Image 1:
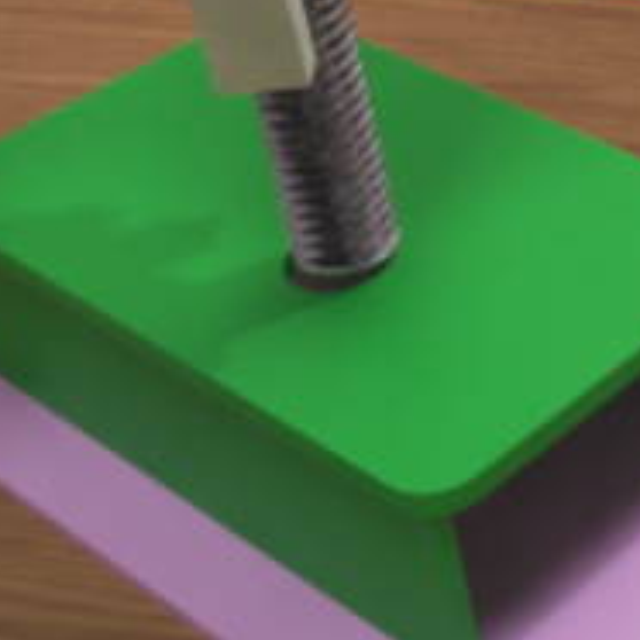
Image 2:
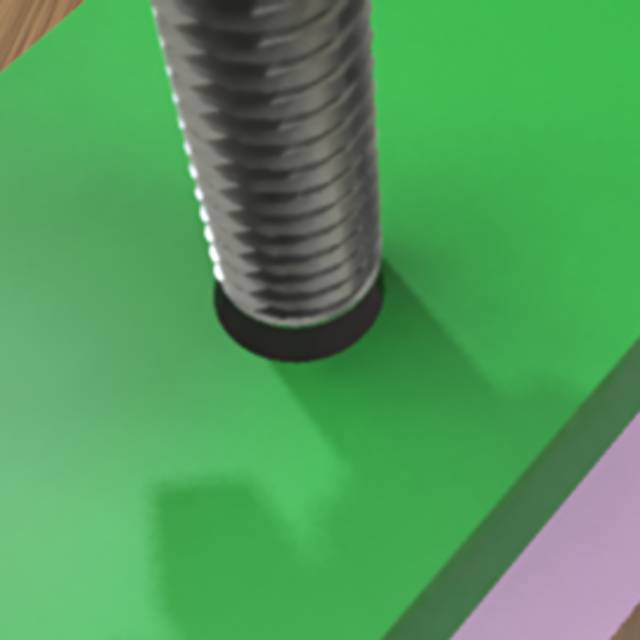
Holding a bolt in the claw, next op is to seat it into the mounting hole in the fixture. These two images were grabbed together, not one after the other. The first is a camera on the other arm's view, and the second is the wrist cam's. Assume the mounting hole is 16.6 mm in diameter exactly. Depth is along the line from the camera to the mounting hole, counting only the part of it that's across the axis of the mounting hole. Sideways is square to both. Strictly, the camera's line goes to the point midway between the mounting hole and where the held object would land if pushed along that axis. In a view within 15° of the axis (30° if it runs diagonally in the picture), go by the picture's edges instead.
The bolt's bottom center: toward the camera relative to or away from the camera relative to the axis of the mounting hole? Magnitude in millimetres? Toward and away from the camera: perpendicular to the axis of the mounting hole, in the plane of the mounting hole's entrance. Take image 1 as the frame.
toward, 1 mm
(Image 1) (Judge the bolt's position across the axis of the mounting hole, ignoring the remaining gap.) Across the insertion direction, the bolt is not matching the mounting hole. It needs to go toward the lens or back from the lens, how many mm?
Back from the lens, 1 mm.
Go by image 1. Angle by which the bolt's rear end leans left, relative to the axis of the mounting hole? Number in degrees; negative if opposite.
0
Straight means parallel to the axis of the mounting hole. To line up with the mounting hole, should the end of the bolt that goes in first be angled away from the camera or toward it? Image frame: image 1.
away
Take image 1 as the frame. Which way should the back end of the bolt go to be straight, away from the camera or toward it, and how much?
Toward the camera, 2 degrees.
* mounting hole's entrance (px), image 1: (339,258)
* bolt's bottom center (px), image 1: (347,247)
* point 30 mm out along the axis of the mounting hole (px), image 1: (297,88)
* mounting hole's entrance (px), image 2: (298,290)
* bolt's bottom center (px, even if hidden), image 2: (299,263)
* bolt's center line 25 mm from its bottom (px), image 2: (268,51)
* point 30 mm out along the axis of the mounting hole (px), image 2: (276,31)
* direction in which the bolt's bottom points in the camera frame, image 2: [0.12, 0.40, 0.91]
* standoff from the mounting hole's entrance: 2 mm
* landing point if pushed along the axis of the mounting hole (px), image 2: (300,277)
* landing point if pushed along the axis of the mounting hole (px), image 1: (349,258)
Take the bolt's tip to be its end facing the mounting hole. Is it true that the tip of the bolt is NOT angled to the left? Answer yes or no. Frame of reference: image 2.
yes
